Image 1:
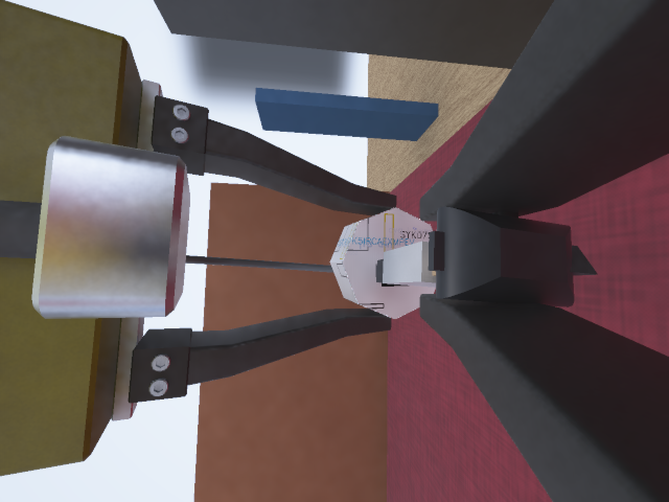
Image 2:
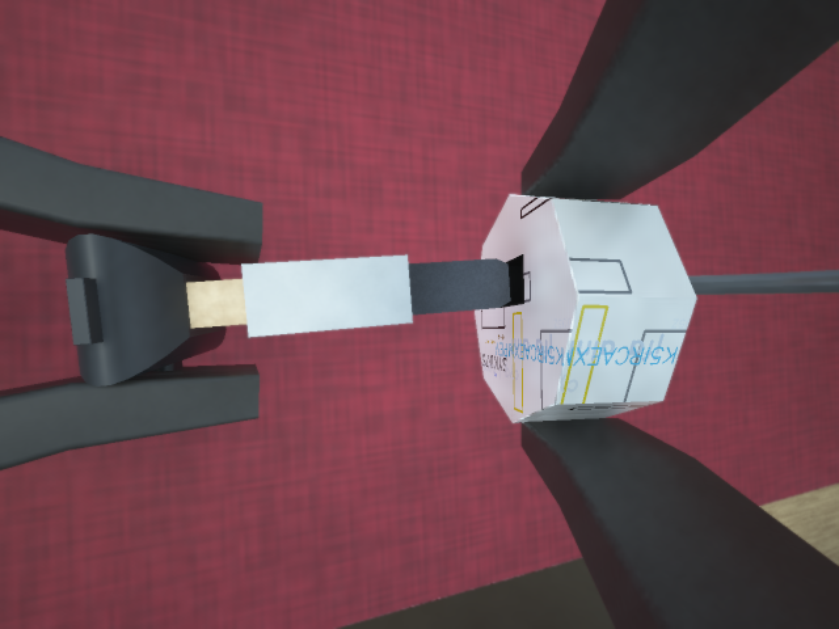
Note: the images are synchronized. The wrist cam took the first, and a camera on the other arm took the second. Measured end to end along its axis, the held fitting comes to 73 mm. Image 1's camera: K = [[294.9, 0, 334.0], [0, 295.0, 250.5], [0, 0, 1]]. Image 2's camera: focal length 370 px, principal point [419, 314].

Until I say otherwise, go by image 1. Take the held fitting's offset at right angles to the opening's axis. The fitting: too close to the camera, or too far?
Too close
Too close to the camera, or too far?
Too close.
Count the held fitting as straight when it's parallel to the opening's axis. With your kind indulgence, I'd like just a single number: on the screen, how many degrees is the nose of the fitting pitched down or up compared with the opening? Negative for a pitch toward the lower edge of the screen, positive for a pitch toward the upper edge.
-5°
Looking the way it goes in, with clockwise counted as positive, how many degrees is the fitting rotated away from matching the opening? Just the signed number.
+5
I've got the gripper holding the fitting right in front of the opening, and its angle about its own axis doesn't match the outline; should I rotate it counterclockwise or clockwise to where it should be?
Rotate it 5° counterclockwise.
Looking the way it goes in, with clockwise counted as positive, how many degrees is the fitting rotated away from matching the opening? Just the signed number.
+5
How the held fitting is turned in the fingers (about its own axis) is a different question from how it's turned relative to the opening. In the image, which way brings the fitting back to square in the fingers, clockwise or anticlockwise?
anticlockwise
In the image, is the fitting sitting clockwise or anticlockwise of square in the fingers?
clockwise
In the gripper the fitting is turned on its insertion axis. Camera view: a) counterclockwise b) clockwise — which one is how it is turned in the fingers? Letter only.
b
